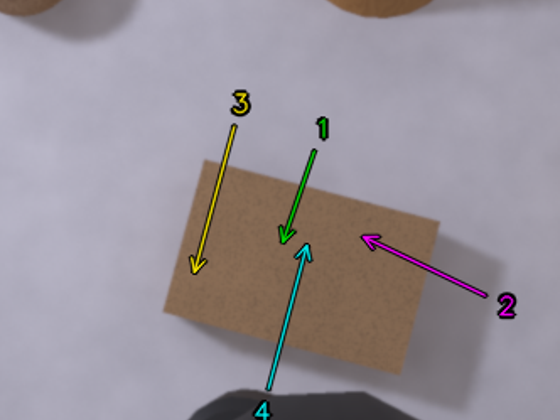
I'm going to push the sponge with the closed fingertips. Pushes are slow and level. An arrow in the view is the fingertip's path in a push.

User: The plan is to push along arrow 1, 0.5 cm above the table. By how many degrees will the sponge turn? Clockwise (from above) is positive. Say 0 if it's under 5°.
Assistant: -6

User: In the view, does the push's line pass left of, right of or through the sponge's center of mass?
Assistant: Left of it

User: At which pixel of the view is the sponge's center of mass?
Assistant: [302, 269]

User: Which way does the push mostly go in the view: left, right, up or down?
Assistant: down

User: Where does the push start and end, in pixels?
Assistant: From [314, 150] to [282, 242]
